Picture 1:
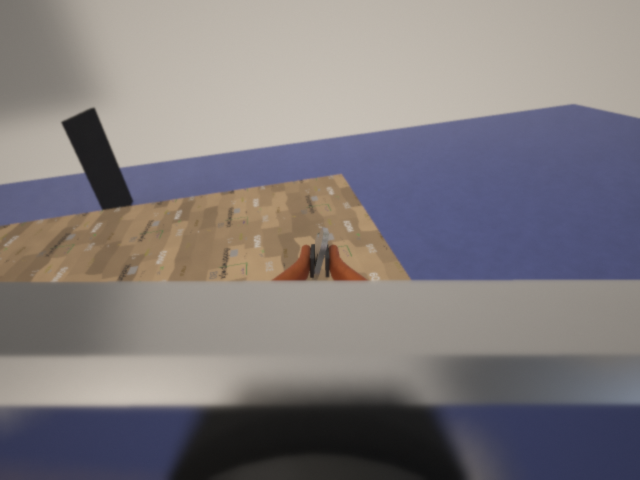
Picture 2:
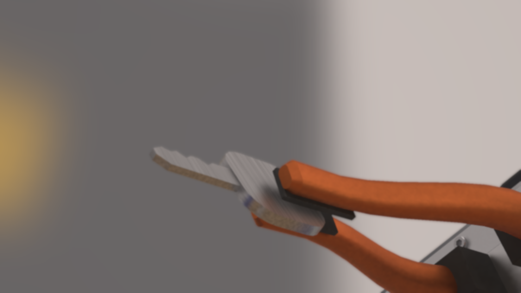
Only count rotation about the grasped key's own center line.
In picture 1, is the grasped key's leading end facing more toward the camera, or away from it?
away

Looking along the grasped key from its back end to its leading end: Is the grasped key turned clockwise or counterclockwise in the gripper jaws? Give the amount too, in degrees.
clockwise, 14.7°
